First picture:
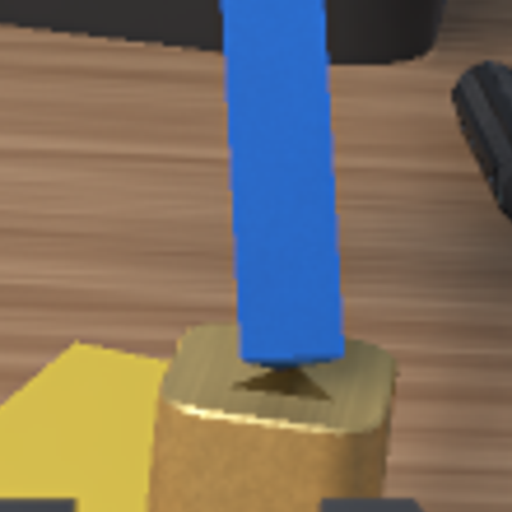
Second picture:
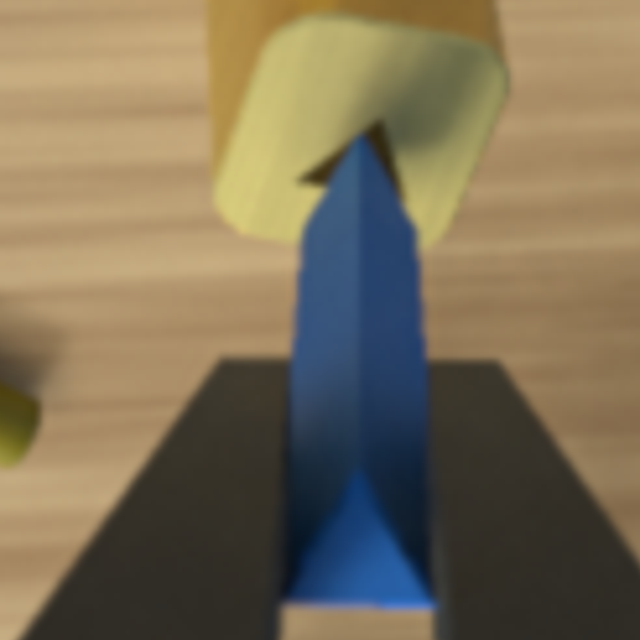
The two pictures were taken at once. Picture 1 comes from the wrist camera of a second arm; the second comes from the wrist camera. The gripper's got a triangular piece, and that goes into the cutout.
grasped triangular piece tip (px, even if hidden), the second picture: (359, 195)
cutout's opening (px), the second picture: (360, 167)

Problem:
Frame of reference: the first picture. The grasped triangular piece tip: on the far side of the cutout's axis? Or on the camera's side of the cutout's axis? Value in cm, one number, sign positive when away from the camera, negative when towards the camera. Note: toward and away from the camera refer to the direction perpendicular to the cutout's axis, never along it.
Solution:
-0.11

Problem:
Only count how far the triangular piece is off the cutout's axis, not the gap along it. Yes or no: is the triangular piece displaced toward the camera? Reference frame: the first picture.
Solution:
Yes
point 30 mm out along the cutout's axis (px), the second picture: (387, 417)

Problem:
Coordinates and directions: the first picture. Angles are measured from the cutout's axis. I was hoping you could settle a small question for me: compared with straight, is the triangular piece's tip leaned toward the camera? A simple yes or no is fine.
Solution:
Yes

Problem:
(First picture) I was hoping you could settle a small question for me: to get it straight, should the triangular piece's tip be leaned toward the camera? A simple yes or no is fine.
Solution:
No
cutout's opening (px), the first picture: (285, 383)

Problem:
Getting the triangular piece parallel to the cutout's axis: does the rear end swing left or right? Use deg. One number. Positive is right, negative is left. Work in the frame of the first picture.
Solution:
9
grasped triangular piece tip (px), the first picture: (287, 365)
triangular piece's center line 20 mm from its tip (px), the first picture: (276, 167)

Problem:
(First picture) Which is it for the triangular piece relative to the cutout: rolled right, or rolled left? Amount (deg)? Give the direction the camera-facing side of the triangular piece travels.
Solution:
16° right
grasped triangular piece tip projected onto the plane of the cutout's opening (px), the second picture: (357, 176)
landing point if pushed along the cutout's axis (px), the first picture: (285, 387)

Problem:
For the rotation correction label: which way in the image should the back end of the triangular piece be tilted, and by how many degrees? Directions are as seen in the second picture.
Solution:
Right, 2°

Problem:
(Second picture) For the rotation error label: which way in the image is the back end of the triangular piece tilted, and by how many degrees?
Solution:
Left, 2°
